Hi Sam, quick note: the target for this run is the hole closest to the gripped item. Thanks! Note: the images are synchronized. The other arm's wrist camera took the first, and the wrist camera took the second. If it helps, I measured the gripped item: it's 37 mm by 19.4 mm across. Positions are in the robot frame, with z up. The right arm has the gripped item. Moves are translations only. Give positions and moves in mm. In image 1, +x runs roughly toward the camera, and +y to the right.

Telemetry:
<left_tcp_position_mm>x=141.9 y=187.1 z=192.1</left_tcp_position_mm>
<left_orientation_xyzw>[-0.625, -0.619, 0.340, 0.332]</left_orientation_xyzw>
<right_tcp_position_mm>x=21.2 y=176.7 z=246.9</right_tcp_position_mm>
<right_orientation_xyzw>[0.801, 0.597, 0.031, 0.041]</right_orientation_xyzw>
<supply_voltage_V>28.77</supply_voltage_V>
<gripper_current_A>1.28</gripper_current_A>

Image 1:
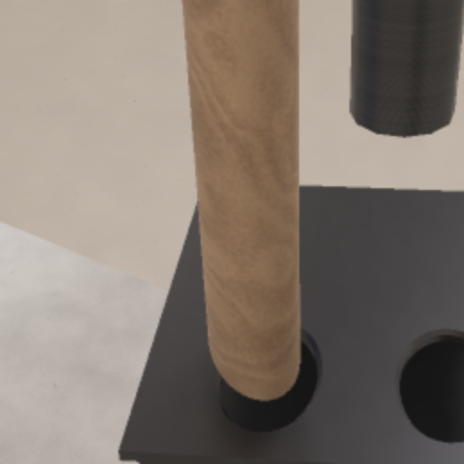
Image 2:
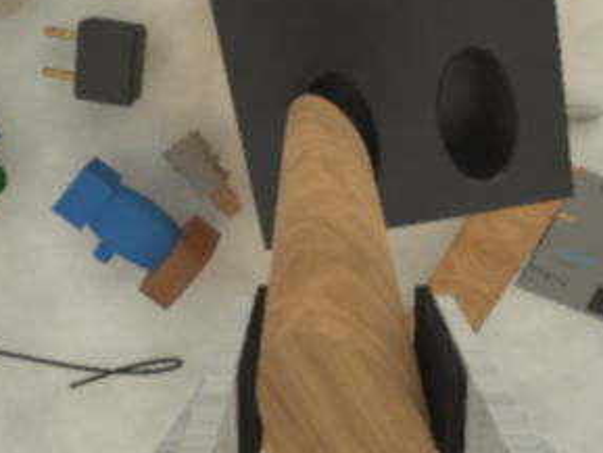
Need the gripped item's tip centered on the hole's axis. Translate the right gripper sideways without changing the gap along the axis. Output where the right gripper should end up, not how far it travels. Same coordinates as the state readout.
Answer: x=20.9 y=180.1 z=246.9

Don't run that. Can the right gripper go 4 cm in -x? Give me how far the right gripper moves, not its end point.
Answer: x=-40.0 y=0.0 z=0.0
